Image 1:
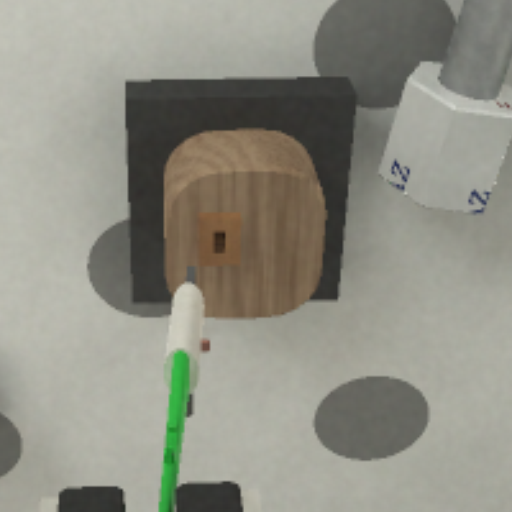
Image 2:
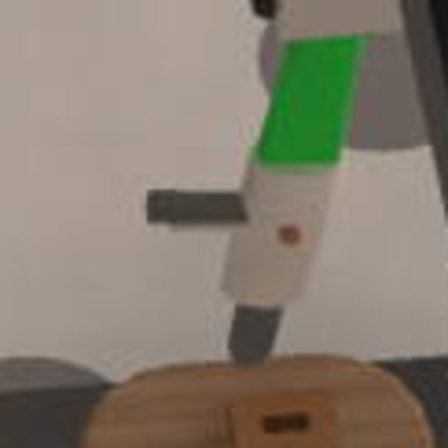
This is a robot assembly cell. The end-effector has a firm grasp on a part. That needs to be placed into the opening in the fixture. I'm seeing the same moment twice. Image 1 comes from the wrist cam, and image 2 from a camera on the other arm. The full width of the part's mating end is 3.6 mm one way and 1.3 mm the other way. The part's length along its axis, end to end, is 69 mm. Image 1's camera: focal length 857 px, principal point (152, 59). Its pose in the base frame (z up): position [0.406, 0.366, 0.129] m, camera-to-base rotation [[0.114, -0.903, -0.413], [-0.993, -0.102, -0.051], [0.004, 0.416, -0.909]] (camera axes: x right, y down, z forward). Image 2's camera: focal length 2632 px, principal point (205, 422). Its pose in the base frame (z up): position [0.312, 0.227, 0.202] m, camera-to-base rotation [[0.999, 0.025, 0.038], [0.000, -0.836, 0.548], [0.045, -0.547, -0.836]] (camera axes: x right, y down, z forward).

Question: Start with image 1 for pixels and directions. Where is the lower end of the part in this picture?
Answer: (192, 270)

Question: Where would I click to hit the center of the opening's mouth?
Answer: (219, 242)

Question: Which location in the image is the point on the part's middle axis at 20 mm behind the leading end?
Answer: (183, 352)

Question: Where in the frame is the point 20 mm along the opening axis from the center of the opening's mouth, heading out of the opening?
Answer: (231, 334)

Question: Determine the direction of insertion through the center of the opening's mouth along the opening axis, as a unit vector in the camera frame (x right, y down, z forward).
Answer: [0.00, -0.42, 0.91]

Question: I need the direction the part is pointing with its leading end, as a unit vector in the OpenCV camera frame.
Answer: [0.10, -0.30, 0.95]

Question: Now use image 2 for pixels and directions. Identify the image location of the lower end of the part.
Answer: (245, 362)

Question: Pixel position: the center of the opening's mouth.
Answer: (285, 423)

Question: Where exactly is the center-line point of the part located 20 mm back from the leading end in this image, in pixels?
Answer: (287, 193)

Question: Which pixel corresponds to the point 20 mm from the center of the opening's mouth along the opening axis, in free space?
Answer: (304, 281)

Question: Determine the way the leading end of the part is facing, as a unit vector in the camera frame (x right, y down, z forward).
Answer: [-0.15, 0.64, 0.76]

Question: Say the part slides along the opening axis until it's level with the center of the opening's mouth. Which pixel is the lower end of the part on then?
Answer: (243, 382)

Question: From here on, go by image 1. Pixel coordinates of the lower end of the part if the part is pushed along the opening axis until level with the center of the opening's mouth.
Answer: (191, 258)

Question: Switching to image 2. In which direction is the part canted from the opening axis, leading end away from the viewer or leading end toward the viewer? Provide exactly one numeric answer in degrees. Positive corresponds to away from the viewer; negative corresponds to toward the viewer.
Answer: -7.5

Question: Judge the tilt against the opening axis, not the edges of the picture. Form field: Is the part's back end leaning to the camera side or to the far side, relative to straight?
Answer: The back end leans 7.5° to the far side.

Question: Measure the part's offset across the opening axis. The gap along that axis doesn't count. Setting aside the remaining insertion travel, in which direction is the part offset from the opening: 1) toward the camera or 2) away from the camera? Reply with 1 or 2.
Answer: 2

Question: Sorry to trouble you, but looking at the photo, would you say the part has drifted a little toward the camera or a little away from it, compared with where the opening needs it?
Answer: away

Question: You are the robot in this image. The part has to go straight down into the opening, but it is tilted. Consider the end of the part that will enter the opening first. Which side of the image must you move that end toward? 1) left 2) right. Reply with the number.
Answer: 2

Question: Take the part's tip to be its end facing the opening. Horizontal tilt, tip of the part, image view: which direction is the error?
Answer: Left

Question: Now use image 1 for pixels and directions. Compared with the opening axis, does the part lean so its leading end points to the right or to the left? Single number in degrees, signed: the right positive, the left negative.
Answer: 5.3

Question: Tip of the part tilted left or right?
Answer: Right
